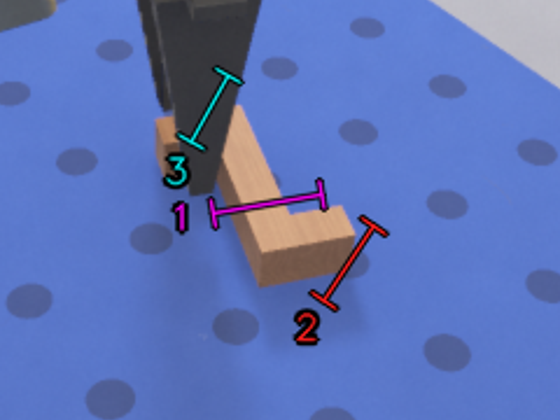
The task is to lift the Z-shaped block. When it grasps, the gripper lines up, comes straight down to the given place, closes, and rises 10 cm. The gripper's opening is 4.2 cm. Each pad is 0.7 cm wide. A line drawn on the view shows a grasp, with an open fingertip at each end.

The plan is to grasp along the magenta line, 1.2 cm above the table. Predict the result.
It's held firmly, and lifts cleanly.
